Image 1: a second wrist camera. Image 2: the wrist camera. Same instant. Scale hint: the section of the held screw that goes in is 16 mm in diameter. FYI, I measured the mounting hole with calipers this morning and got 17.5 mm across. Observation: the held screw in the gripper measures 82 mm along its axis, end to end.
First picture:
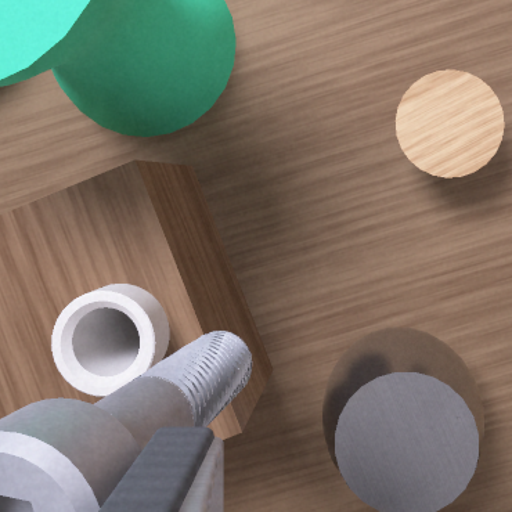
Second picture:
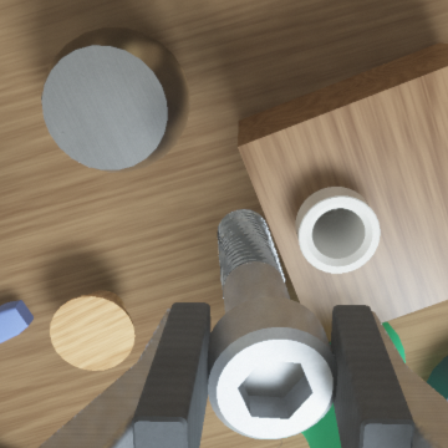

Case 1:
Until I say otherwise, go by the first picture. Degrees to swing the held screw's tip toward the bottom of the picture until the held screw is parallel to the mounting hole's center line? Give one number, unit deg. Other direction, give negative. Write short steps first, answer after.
Tip at [221, 362]
50 mm back along its center line: [125, 441]
If it were straight, that would be at [148, 452]
The difference has a component of 10.3 px toward the top of the picture
At about 6.33 px/mm, that's 10.3 / 6.33 = 1.6 mm
Its rear end leans asin(1.6 / 50) = 2° that way, so its tip points toward the bottom of the picture
=> -2

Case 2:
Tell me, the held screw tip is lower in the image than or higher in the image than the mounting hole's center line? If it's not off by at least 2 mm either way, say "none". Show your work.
Tip at [221, 362], mounting hole at [102, 344]
Gap along the axis ≈ 5.3 mm
Pushed straight in, it lands at [226, 356]
Its miss has a component of 11.2 px toward the bottom of the picture
Scale that way ≈ 4.04 px/mm
Offset = 11.2 / 4.04 = 2.8 mm
=> lower

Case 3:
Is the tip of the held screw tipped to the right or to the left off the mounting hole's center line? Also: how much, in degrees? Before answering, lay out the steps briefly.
Tip at [221, 362]
50 mm back along its center line: [125, 441]
If it were straight, that would be at [148, 452]
The difference has a component of 22.8 px to the left
At about 6.2 px/mm, that's 22.8 / 6.2 = 3.7 mm
Its rear end leans asin(3.7 / 50) = 4° that way, so its tip points to the right
=> 4° right
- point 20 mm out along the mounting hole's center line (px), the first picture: [63, 367]
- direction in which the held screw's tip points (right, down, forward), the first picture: [0.11, 0.05, 0.99]
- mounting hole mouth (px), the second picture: [339, 235]
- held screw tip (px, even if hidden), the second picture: [242, 232]
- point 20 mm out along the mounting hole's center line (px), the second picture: [350, 258]
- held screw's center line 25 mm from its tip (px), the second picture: [249, 265]
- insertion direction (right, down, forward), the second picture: [-0.06, -0.33, 0.94]
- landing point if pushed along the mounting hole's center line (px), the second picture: [242, 226]
